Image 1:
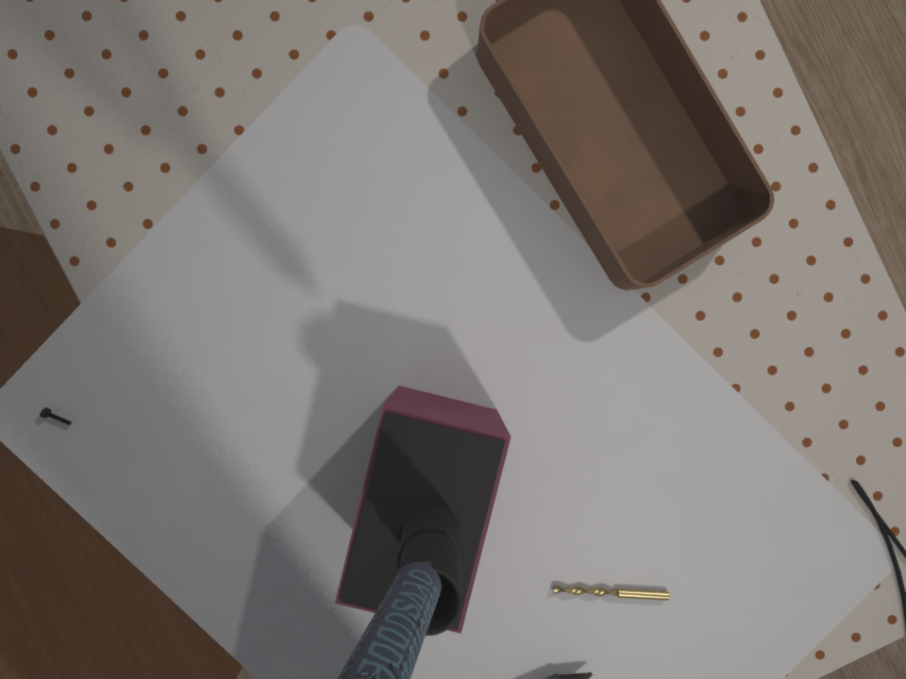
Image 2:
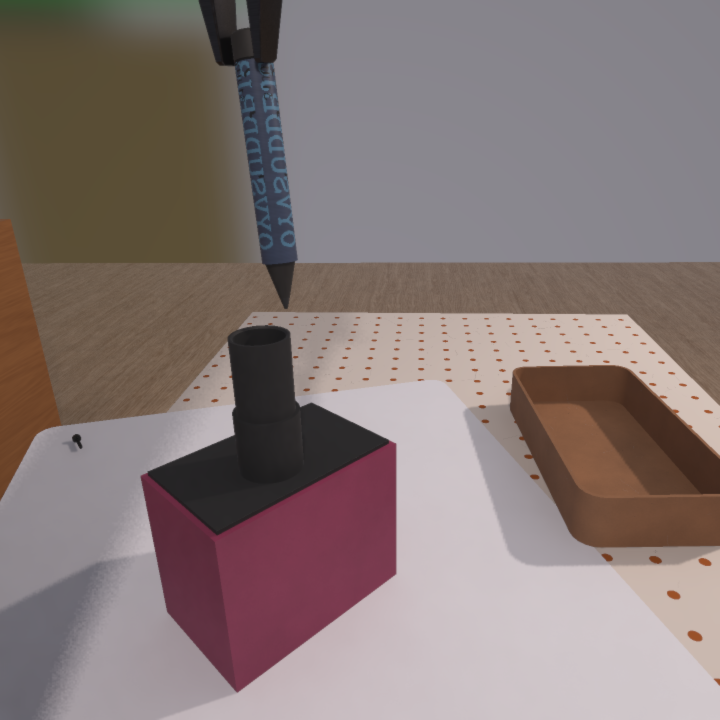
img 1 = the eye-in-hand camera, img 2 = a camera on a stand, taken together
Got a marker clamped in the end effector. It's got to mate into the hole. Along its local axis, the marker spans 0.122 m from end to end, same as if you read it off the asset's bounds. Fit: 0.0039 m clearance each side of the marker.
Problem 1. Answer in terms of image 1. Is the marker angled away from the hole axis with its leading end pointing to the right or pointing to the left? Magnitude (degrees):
8 deg right

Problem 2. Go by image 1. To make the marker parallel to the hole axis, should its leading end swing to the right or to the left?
left

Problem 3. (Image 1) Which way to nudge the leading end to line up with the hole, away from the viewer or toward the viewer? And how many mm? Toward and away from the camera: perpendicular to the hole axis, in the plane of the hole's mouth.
20 mm away

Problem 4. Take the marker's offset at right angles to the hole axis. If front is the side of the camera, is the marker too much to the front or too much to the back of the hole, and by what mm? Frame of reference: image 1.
Too much to the front, 20 mm.

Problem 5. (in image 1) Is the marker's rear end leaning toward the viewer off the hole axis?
yes
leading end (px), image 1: [428, 562]
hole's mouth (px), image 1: [427, 602]
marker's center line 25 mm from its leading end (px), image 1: [416, 588]
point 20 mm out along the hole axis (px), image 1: [425, 628]
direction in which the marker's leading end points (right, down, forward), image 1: [0.12, 0.03, 0.99]
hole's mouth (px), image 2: [259, 335]
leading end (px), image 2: [286, 308]
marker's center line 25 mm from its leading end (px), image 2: [279, 257]
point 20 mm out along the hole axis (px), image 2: [255, 294]
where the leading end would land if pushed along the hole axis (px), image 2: [287, 323]
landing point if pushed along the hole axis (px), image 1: [429, 554]
